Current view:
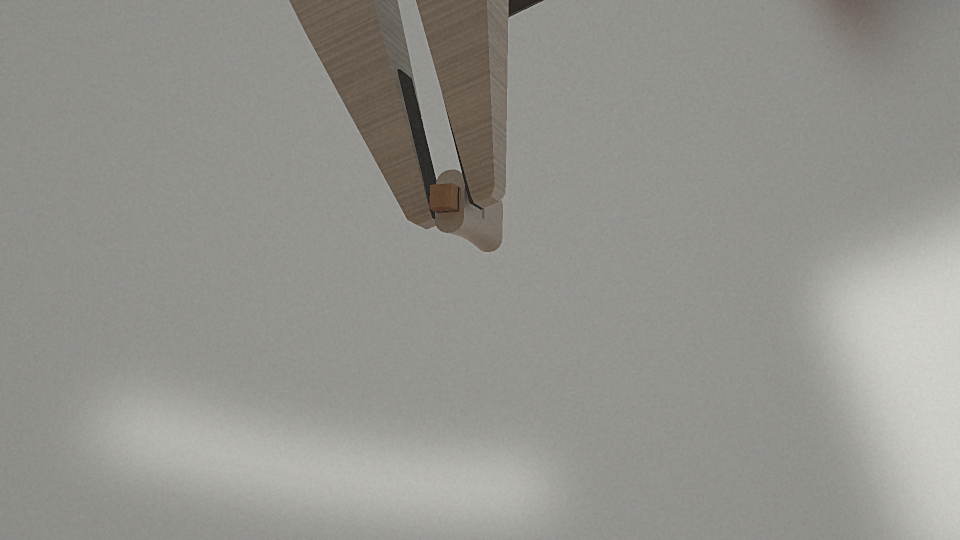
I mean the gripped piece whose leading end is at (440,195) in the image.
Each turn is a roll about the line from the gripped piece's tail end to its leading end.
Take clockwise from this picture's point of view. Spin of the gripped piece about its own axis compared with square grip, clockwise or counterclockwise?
Clockwise
